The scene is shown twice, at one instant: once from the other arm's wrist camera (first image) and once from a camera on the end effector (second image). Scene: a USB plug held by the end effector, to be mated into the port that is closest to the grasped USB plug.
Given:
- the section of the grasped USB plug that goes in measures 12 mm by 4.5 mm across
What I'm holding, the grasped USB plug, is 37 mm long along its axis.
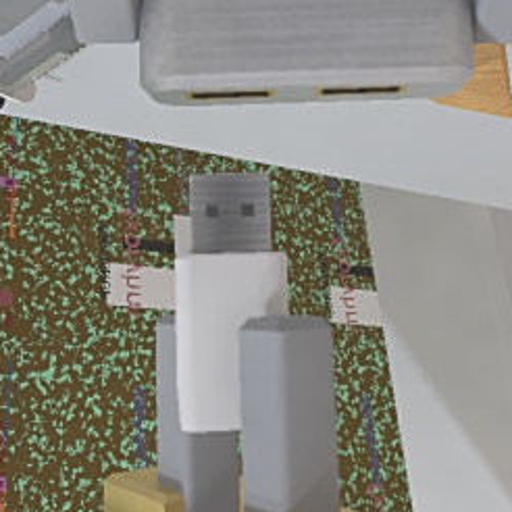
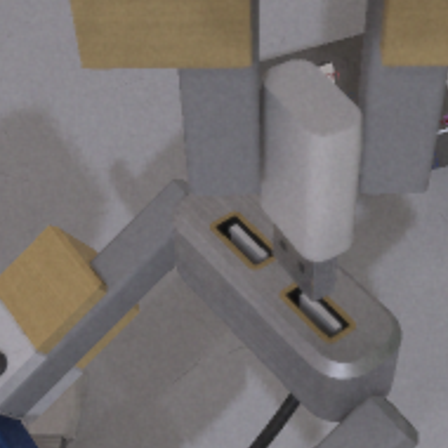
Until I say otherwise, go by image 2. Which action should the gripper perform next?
Roll the USB plug 7° counterclockwise, as seen from its back end. Shift the USB plug 3 mm right and 3 mm away from the camera. Then slide it straight in.
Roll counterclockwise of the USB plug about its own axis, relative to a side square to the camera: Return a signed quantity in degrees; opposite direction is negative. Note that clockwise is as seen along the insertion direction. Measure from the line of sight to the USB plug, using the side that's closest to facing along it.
35
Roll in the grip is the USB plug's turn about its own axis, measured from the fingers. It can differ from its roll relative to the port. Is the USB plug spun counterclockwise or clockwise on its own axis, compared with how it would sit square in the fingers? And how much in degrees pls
Counterclockwise, 31°
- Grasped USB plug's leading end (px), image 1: (228, 174)
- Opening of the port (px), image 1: (230, 94)
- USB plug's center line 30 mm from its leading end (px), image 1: (233, 376)
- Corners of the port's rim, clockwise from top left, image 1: (190, 93), (268, 90), (269, 96), (193, 98)
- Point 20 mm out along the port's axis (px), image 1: (233, 220)
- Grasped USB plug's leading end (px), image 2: (303, 273)
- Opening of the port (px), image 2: (317, 309)
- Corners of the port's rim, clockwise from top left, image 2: (284, 294), (305, 281), (351, 325), (329, 339)
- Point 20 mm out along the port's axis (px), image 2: (323, 232)
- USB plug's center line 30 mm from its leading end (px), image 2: (309, 135)
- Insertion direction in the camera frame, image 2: [0.00, 0.61, 0.79]
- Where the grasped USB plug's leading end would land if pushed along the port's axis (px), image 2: (300, 322)
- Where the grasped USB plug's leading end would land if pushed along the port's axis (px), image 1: (227, 89)
